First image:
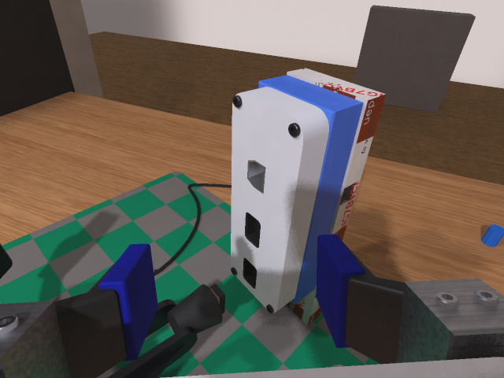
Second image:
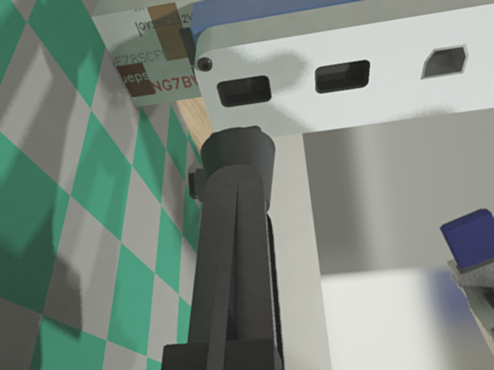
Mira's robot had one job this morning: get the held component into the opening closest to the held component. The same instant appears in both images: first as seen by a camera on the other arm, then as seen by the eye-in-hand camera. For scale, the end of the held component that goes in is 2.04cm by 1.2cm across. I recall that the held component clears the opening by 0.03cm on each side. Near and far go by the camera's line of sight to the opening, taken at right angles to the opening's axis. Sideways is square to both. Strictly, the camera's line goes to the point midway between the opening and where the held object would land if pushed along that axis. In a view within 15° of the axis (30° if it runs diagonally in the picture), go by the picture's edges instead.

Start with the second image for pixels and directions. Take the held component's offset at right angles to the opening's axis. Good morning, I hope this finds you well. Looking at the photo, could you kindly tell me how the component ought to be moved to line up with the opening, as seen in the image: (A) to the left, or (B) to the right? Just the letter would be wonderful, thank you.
B
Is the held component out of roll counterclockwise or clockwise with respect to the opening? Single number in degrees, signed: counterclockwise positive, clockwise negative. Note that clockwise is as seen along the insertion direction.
0
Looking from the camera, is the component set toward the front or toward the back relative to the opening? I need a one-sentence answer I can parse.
It is set toward the back.
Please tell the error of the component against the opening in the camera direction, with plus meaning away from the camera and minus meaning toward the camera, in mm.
+2.2 mm
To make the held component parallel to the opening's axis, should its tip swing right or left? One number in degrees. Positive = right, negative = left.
2
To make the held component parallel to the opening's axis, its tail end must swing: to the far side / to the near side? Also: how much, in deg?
0°
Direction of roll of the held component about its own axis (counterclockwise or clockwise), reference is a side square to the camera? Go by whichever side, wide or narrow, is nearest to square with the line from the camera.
counterclockwise
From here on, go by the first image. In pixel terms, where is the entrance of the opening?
[249, 273]
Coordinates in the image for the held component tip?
[220, 298]
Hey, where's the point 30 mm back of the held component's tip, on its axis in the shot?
[180, 322]
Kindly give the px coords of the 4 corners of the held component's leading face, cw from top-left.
[215, 283], [225, 294], [224, 312], [215, 301]
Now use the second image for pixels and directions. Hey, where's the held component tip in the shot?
[237, 139]
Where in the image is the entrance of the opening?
[244, 92]
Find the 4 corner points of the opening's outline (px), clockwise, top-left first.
[217, 83], [266, 76], [270, 99], [224, 106]
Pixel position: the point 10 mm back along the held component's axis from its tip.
[238, 157]
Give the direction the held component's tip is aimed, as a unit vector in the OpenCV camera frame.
[-0.06, -0.78, 0.63]
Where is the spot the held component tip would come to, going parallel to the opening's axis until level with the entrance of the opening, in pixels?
[236, 96]
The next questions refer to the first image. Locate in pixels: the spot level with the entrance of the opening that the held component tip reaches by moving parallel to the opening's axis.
[250, 278]
